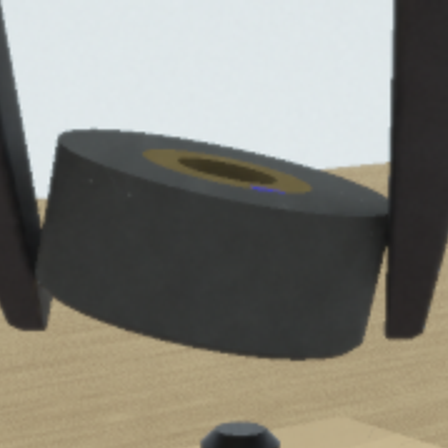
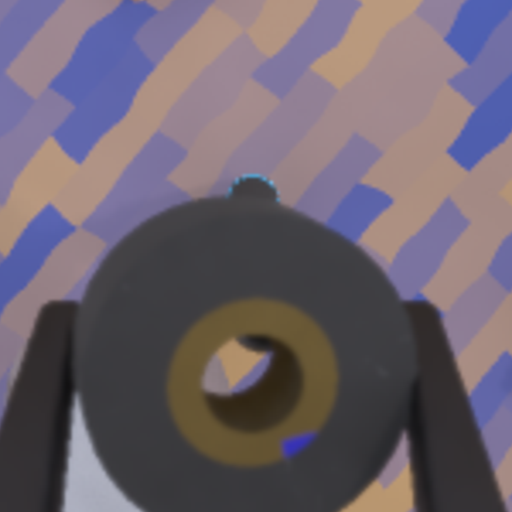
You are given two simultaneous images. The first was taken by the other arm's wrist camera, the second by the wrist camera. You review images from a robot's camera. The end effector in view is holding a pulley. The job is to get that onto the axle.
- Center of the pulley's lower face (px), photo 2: (226, 349)
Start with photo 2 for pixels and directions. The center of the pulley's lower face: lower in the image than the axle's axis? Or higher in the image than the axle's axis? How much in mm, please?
0.2 mm lower
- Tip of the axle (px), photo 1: (240, 428)
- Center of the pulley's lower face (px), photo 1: (199, 310)
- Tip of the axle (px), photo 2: (263, 322)
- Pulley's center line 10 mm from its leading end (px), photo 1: (216, 223)
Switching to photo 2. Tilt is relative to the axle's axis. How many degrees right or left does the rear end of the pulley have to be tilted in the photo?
11.4° left.
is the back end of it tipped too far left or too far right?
right
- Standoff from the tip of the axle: 13.8 mm
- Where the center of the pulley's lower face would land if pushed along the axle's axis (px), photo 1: (199, 427)
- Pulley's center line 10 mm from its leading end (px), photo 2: (242, 370)
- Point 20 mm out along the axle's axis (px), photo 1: (241, 255)
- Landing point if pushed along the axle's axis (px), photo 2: (227, 323)
